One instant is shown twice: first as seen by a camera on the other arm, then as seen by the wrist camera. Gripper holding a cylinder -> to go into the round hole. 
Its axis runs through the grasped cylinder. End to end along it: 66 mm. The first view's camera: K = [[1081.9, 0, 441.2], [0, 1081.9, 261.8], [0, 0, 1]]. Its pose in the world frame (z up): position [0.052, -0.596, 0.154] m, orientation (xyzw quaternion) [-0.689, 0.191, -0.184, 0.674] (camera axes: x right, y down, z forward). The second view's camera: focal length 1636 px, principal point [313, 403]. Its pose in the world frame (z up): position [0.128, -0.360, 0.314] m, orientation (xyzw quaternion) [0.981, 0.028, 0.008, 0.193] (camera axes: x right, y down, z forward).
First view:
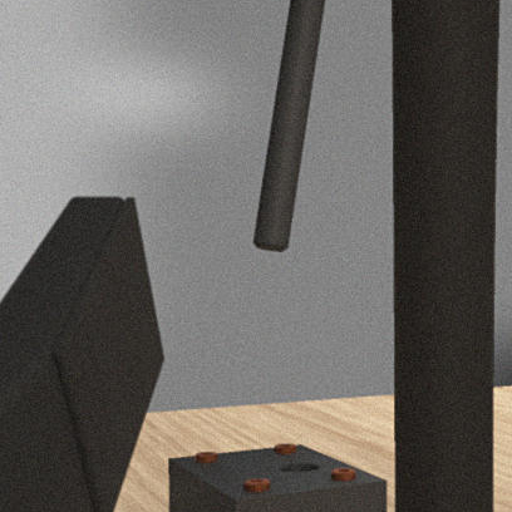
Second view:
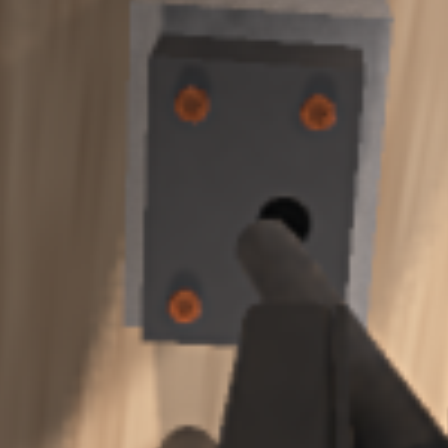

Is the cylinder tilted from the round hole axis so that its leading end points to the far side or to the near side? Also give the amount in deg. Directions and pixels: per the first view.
7° to the near side

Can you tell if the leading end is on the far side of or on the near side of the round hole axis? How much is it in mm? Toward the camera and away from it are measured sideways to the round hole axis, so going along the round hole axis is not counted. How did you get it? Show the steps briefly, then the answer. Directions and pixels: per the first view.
The first view: leading end at [269, 249], round hole at [298, 467]
The second view: leading end at [265, 248], round hole at [283, 223]
Let g be the gap along the axis, d the offset away from the first view's camera, and s the offset to the right in the first view
s ≈ -4.9 mm
In the first view it looks 39.4 mm out along the axis: 0.98 g + 0.21 d = 39.4
In the second view it looks 2.7 mm out along the axis: 0.28 g - 0.89 d + 0.37 s = 2.7
Solving: g = 38.7 mm, d = 7.1 mm
Answer: 7.1 mm to the far side

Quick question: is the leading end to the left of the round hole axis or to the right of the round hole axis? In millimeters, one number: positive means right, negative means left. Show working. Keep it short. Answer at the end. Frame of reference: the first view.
Leading end at [269, 249], round hole at [298, 467]
Gap along the axis ≈ 38.8 mm
Pushed straight in, it lands at [271, 460]
Its miss has a component of 27.4 px left
Scale that way ≈ 5.58 px/mm
Offset = 27.4 / 5.58 = 4.9 mm
Answer: -4.9
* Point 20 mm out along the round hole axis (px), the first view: [298, 355]
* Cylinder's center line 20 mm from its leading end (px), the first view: [286, 143]
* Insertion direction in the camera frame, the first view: [0.00, 1.00, 0.02]
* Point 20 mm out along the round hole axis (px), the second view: [281, 271]
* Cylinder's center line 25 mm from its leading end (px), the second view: [311, 317]
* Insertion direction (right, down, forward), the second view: [0.00, -0.38, 0.93]
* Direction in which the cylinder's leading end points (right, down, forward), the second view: [-0.19, -0.33, 0.92]
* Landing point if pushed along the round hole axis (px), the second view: [272, 158]
